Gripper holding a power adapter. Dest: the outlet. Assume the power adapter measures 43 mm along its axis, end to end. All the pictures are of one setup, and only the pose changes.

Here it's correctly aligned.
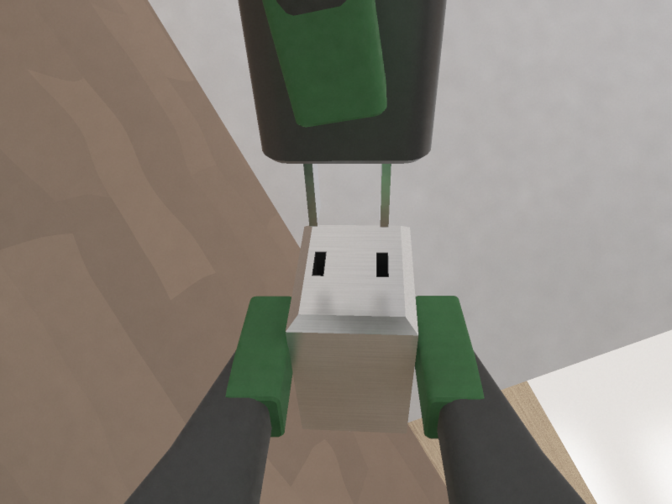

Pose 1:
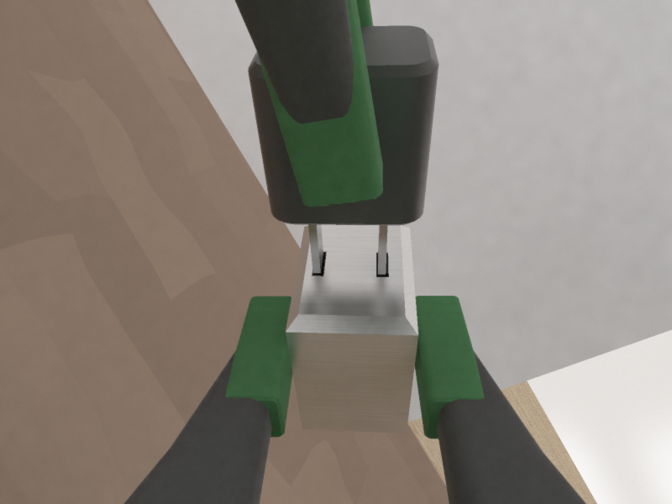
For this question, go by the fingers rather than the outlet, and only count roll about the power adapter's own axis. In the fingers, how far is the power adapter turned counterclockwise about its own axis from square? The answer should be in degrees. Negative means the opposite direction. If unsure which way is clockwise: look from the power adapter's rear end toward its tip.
0
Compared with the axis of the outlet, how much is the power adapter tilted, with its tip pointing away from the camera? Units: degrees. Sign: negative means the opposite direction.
0
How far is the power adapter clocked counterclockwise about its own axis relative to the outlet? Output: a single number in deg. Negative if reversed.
0
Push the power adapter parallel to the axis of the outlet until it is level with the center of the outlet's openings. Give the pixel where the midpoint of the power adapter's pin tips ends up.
[349, 264]
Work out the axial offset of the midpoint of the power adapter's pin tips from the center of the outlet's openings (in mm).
0.1 mm

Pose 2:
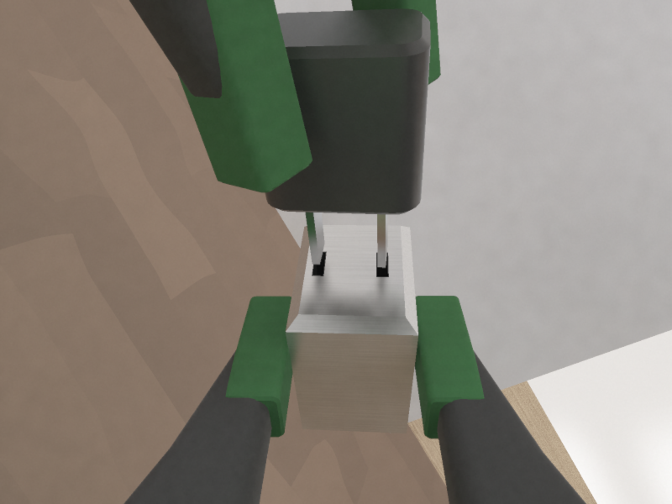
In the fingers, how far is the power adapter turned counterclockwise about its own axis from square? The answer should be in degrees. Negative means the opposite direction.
+31
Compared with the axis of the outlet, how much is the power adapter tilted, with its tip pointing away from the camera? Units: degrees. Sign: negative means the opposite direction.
-1
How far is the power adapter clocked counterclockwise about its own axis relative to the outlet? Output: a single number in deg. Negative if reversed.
-4
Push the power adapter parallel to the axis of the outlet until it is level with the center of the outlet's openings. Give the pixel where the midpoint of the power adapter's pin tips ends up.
[350, 265]
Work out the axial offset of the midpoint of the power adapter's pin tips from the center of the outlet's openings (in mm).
2.4 mm

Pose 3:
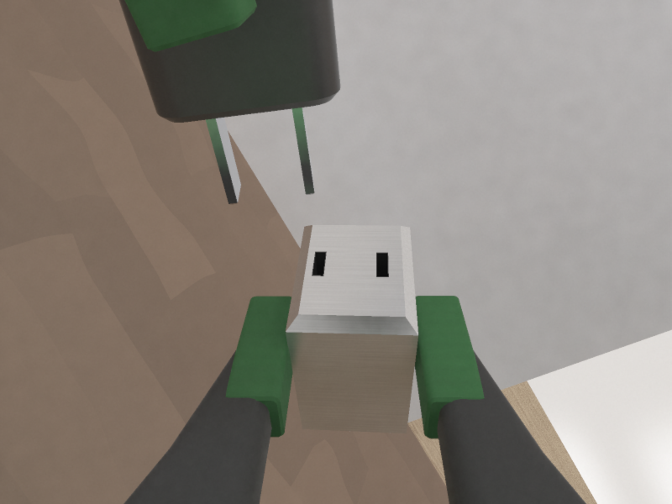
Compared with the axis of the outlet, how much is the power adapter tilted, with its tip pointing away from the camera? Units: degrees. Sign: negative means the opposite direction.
-6
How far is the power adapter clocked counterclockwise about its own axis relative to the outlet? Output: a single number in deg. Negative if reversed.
+8
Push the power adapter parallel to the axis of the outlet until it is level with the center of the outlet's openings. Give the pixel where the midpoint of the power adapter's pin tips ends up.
[285, 275]
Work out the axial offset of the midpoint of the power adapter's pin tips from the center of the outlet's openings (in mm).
20.1 mm
